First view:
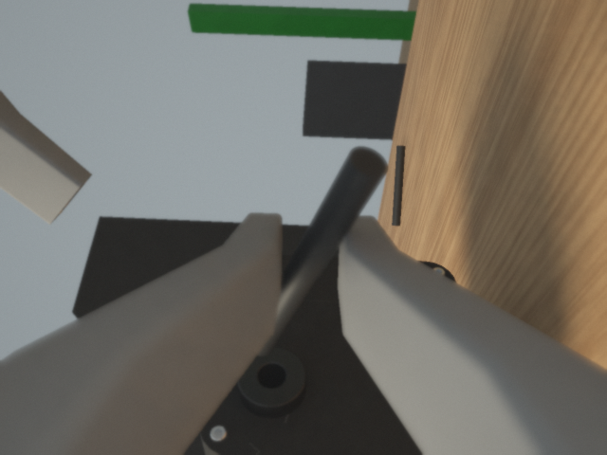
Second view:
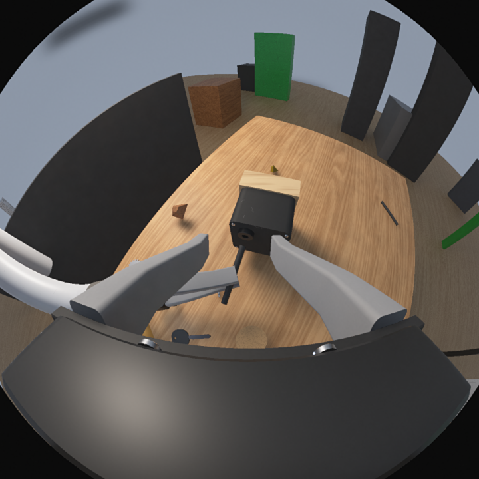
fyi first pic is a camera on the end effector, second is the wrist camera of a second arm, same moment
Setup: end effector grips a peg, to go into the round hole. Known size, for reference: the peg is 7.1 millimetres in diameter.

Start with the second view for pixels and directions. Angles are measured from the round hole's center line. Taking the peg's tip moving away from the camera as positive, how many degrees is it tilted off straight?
-20°
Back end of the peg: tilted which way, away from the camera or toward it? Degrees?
Away from the camera, 20°
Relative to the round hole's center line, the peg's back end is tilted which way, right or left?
Left
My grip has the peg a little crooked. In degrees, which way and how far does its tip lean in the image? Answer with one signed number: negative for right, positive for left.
-2°
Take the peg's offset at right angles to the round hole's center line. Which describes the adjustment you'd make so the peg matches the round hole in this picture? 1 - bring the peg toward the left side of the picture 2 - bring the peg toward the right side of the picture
1
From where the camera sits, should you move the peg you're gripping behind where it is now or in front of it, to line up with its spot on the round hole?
Behind
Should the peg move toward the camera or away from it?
away
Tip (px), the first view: [260, 342]
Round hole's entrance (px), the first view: [271, 374]
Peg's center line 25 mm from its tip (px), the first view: [292, 289]
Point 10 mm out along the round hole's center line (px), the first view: [270, 353]
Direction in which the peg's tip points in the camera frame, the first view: [-0.34, 0.60, 0.72]
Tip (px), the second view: [243, 246]
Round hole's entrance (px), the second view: [245, 236]
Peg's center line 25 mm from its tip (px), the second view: [235, 268]
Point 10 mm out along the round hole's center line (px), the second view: [242, 244]
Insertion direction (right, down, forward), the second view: [0.27, -0.87, 0.41]
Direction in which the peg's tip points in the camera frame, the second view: [0.31, -0.95, 0.09]
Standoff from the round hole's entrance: 12.8 mm
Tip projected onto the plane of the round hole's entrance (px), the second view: [246, 235]
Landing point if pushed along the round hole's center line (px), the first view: [262, 371]
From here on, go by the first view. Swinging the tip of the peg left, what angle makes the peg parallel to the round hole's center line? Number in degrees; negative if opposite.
-18
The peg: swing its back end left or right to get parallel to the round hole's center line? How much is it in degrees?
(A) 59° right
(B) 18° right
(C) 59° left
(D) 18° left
D
